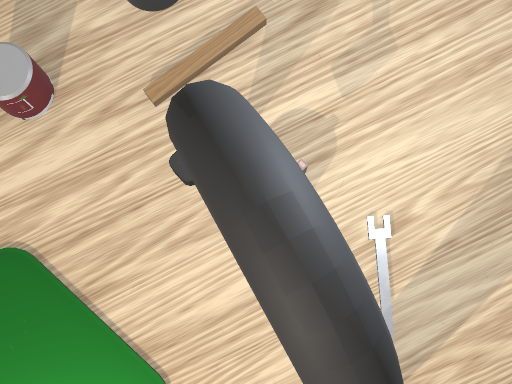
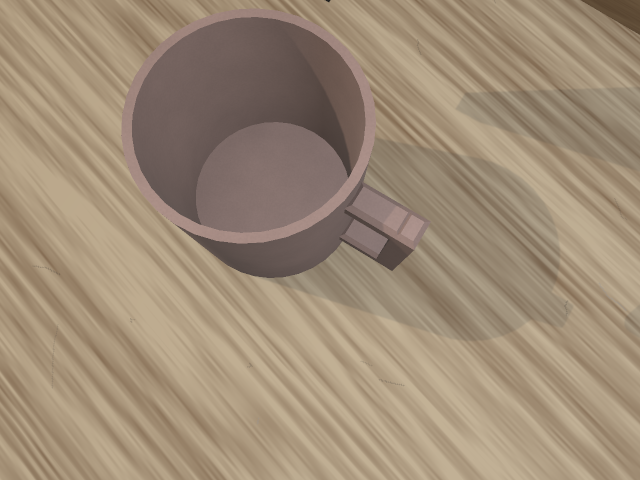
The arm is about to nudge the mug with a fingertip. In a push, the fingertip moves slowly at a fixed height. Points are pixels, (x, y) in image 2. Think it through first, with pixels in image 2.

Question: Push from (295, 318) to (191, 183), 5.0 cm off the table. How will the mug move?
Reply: Center of mass: (276, 178)
Looking along the push, its line passes 3.1 cm left of the center of mass.
Pushing on the left turns it clockwise.
Answer: It slides, and turns clockwise by about 50° (seen from above).
